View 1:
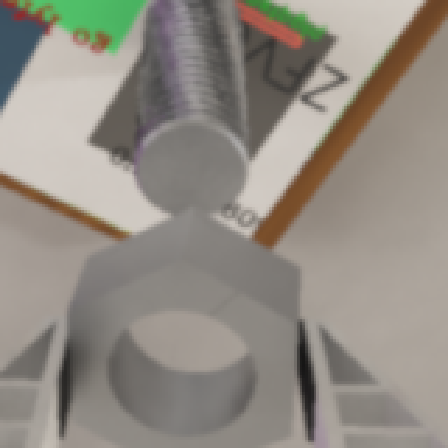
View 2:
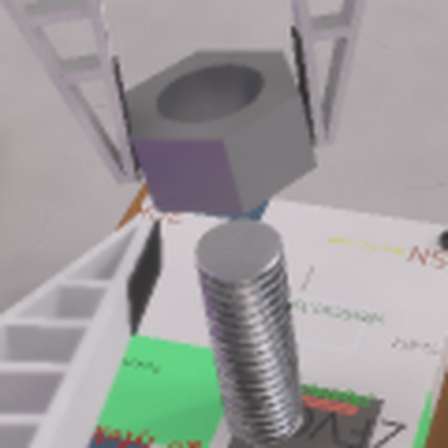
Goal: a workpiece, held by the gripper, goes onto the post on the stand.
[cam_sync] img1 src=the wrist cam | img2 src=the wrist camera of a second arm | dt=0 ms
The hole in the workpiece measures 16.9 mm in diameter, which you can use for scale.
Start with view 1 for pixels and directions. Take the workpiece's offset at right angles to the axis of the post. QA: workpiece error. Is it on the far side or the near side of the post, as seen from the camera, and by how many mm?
Far side, 6.0 mm
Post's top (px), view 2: [238, 247]
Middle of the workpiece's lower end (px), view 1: [193, 314]
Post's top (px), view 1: [191, 172]
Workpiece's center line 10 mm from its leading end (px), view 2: [215, 112]
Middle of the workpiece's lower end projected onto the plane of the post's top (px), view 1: [194, 209]
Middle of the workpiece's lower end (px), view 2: [230, 165]
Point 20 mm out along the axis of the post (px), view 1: [190, 258]
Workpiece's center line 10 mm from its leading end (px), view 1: [184, 358]

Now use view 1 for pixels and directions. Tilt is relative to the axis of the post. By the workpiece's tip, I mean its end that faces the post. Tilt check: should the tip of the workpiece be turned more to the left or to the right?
left

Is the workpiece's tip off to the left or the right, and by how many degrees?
The right, 5°
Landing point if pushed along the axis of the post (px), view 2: [246, 269]

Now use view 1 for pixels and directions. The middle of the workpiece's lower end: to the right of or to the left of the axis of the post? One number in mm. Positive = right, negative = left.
0.4

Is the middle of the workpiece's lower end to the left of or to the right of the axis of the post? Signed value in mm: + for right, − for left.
0.4

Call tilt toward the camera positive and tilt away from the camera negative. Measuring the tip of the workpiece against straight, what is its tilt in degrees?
-8°

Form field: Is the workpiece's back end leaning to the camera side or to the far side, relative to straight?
The back end leans 8° to the camera side.

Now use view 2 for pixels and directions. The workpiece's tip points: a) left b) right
b

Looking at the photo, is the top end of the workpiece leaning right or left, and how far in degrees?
Left, 6°
